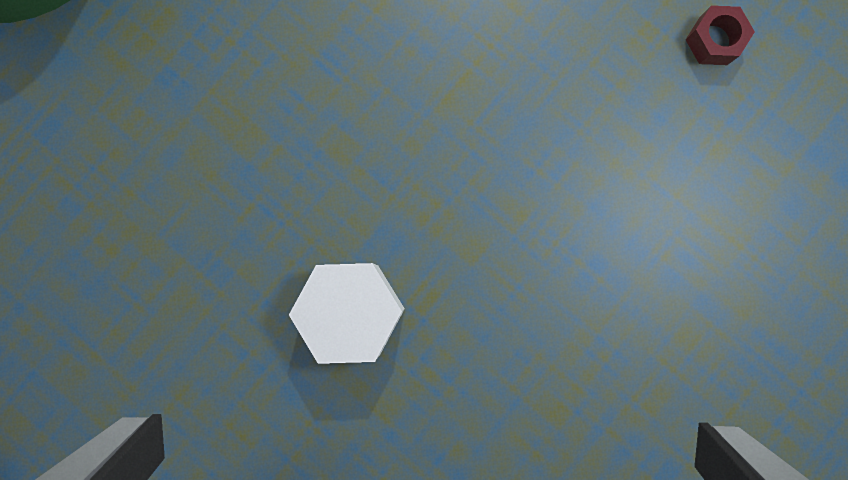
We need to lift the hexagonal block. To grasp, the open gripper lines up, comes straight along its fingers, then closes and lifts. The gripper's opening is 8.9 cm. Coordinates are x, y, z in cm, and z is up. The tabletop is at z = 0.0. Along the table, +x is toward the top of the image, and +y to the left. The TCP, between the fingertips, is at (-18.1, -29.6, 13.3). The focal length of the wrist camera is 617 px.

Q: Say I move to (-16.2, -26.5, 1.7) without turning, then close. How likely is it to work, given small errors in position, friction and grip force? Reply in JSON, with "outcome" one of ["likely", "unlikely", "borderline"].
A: {"outcome": "likely"}
